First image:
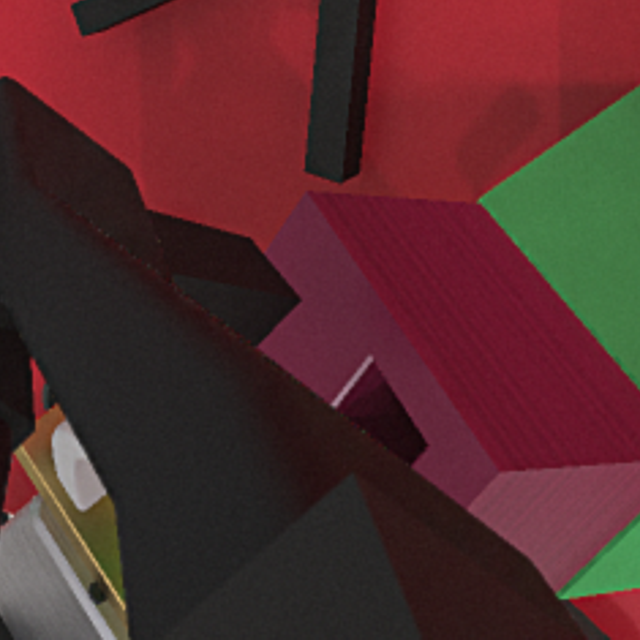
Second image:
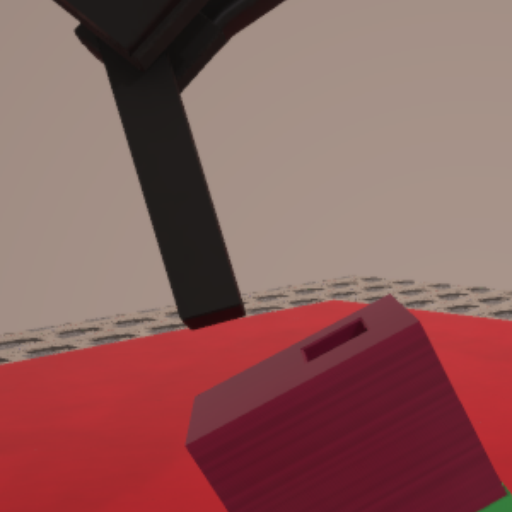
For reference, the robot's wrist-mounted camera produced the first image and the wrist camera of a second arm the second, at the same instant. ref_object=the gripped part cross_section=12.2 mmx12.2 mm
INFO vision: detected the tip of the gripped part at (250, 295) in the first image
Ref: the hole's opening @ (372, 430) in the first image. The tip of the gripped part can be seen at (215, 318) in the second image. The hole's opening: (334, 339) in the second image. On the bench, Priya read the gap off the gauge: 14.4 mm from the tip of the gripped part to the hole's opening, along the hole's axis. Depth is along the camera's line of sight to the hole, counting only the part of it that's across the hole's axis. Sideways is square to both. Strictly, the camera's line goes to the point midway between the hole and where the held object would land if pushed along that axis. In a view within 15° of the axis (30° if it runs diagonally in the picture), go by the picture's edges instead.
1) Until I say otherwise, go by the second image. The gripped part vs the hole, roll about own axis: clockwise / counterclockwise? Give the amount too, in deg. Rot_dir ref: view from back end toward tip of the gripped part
3° counterclockwise

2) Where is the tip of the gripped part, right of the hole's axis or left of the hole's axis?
left

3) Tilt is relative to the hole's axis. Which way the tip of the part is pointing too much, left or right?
It points too much to the left.

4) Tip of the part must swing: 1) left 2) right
2

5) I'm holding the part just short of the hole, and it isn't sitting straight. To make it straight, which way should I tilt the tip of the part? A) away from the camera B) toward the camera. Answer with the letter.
A
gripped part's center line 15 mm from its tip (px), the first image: (202, 286)
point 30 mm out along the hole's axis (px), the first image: (209, 438)
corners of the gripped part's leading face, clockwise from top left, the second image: (183, 321), (239, 306), (245, 316), (192, 330)
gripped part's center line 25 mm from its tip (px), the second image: (181, 205)
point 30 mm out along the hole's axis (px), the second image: (262, 208)
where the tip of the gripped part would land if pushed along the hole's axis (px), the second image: (250, 377)
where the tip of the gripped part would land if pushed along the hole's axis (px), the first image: (321, 297)

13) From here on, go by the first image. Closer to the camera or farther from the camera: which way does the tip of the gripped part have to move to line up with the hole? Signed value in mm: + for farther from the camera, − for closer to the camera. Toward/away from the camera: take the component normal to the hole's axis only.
-7.2

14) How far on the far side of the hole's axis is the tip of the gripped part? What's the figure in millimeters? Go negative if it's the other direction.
7.2
